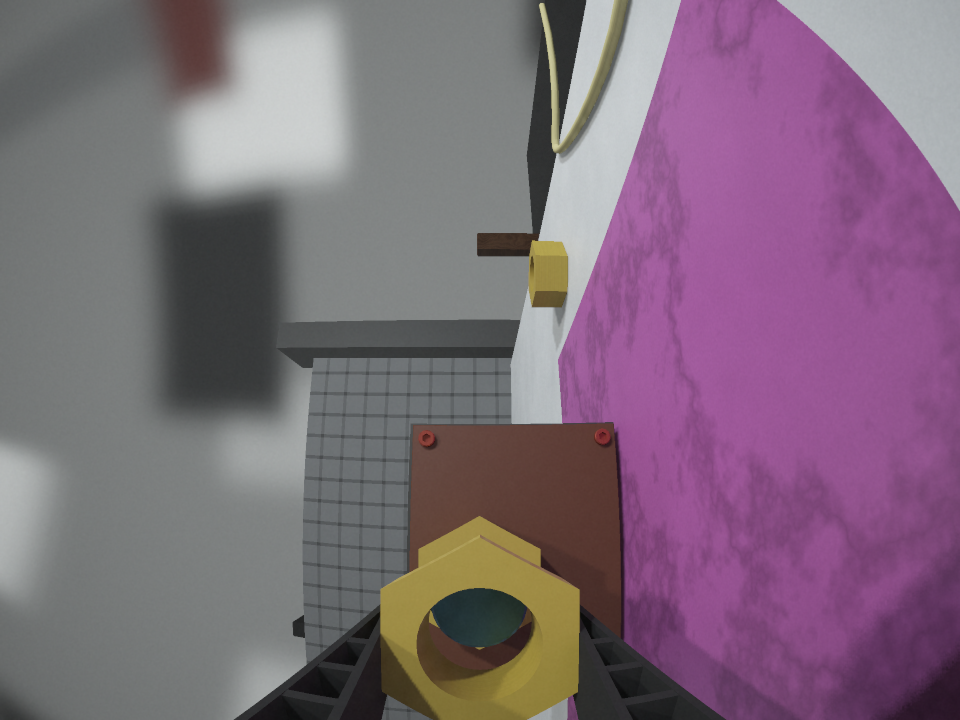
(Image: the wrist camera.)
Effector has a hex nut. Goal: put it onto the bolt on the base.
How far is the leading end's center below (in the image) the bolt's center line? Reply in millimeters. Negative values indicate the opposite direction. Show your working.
Leading end at (480, 623), bolt at (479, 603)
Gap along the axis ≈ 0.2 mm
Pushed straight on, it lands at (480, 623)
Its miss has a component of 19.9 px toward the bottom of the picture
Scale that way ≈ 3.92 px/mm
Offset = 19.9 / 3.92 = 5.1 mm
Final answer: +5.1
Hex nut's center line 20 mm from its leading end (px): (479, 646)
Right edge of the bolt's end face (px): (525, 602)
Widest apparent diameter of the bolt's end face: 92 px
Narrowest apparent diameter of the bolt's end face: 85 px
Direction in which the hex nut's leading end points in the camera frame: [0.00, 0.36, 0.93]
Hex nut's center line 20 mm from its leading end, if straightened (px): (480, 646)
